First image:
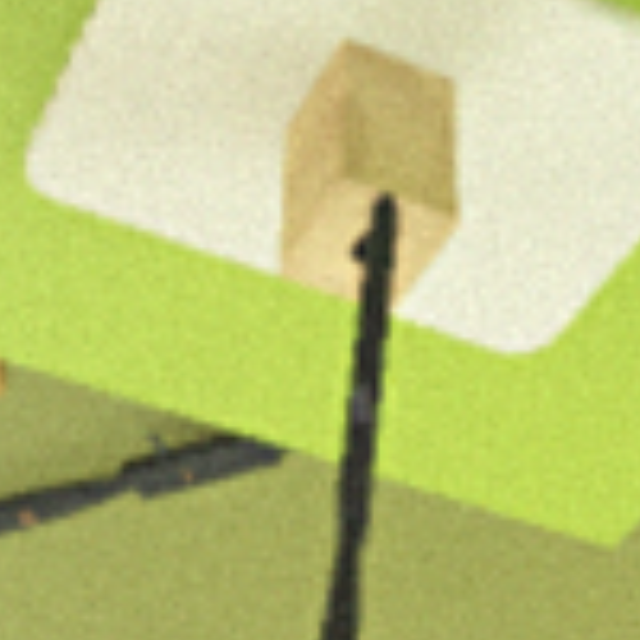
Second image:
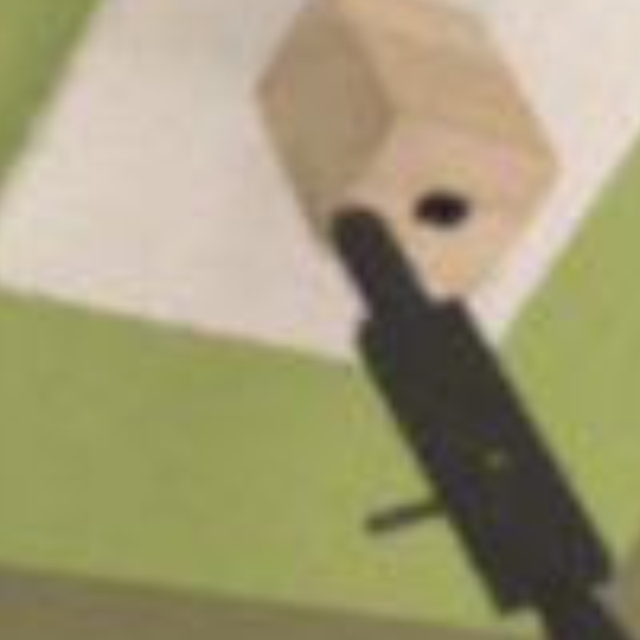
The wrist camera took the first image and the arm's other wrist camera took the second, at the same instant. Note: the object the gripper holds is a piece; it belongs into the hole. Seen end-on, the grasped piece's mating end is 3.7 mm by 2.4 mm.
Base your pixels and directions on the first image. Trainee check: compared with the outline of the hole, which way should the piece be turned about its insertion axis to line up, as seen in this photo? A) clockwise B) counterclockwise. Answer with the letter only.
A
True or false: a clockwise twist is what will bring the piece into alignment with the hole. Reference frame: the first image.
True
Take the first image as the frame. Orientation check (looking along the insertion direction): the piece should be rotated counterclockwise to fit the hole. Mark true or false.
False
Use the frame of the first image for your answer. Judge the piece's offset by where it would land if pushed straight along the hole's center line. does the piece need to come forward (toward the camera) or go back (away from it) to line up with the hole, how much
back, 6 mm
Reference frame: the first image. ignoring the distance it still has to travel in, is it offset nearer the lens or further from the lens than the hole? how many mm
nearer the lens, 6 mm
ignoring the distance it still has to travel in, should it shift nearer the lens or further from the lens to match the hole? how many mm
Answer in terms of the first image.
further from the lens, 6 mm
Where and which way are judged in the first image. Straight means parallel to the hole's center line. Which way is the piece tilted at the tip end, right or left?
Right
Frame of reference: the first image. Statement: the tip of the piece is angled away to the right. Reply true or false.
true
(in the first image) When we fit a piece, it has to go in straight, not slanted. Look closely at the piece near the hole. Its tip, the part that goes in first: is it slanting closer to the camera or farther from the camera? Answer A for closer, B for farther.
A
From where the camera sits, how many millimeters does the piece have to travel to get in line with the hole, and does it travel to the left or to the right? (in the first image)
1 mm, to the left
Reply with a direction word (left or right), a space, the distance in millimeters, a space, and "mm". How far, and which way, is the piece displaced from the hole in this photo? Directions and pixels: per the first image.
right 1 mm
